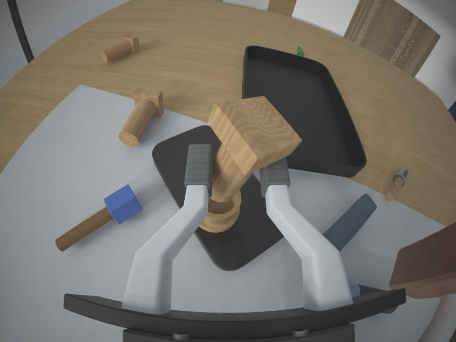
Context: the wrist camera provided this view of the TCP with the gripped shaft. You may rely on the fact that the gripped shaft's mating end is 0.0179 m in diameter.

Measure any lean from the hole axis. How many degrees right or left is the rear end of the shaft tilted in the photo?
11° right.
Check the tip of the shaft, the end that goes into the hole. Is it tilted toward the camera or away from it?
Toward the camera
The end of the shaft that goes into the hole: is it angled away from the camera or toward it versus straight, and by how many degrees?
Toward the camera, 3°
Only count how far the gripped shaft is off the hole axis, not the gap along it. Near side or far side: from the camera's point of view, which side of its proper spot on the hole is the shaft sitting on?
Far side
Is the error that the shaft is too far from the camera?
Yes
